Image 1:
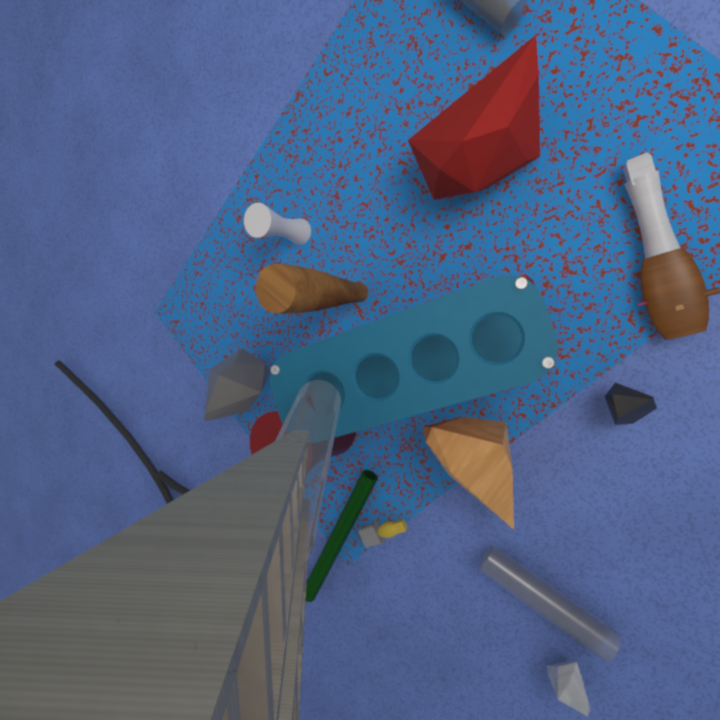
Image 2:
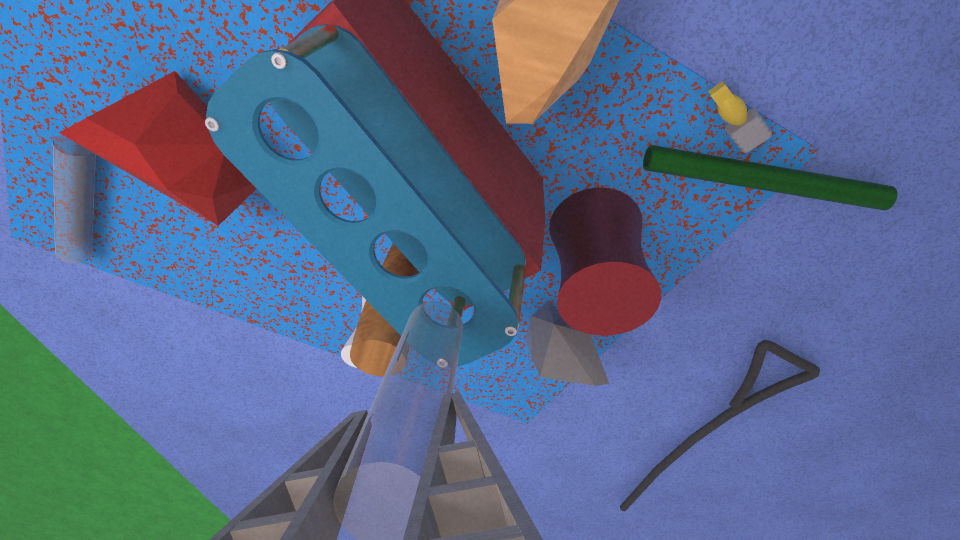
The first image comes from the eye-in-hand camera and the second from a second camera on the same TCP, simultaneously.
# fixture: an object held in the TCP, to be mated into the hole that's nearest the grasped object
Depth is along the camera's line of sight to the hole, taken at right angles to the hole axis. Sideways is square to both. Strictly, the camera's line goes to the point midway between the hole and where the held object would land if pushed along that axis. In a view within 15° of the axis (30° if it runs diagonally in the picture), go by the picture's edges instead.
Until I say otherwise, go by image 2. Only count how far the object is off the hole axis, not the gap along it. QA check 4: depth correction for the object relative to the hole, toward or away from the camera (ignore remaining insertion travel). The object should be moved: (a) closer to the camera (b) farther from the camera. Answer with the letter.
b
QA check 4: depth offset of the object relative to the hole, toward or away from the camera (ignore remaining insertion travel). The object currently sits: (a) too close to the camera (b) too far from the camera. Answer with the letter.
a
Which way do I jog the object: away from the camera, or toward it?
away
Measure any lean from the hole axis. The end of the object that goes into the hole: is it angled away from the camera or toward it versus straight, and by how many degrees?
Away from the camera, 19°
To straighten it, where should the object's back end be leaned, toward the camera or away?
It should be leaned away from the camera.
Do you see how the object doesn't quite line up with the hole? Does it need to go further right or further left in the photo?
It needs to go further right.
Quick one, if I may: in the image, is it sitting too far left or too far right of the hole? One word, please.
left
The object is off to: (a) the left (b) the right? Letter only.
a
